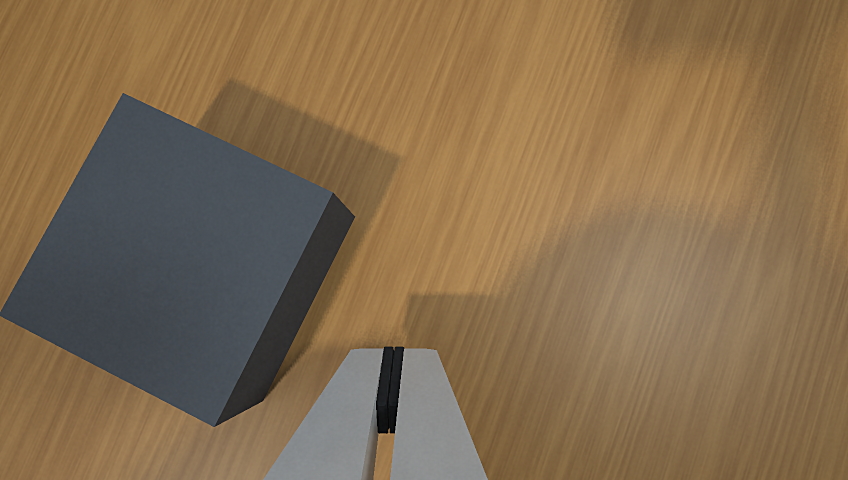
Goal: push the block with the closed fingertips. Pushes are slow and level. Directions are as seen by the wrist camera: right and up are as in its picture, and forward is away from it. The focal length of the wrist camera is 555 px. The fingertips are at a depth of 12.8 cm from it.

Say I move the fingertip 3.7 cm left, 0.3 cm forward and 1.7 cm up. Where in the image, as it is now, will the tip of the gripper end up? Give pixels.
(240, 285)

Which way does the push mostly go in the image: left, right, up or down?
left

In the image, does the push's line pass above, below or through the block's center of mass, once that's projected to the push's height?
Through it

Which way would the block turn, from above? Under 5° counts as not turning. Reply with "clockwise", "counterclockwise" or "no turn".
no turn
